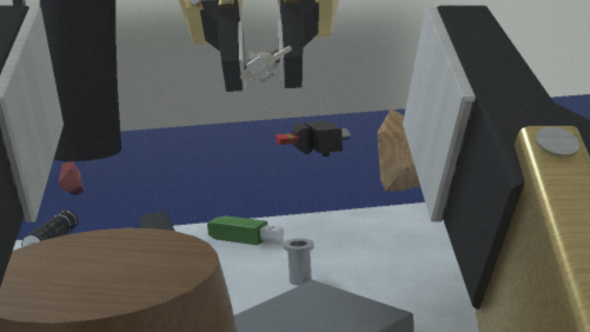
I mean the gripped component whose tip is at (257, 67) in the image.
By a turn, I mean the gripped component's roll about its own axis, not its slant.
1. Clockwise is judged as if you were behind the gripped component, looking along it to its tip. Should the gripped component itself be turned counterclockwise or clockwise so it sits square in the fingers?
counterclockwise

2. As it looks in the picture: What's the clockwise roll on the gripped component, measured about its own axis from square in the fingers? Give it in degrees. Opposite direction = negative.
-28

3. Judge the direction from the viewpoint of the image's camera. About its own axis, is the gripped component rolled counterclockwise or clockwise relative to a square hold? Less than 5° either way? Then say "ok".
counterclockwise

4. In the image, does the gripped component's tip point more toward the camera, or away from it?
toward
